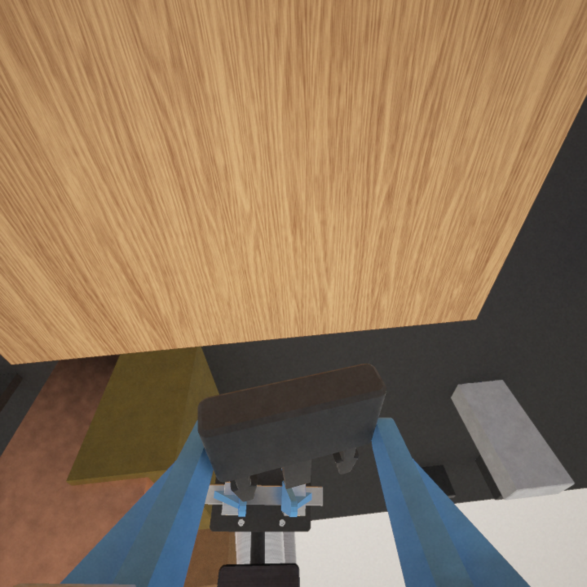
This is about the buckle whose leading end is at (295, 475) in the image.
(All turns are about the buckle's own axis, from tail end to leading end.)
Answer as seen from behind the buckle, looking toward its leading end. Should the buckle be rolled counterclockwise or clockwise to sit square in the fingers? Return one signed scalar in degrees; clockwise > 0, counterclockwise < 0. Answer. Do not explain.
15

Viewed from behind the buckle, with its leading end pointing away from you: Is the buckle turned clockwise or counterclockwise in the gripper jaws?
counterclockwise

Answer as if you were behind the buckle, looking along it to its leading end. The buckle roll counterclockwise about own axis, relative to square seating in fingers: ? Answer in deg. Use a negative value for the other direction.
15

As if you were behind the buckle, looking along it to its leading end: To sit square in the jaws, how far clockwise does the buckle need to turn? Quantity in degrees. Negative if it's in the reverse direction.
15
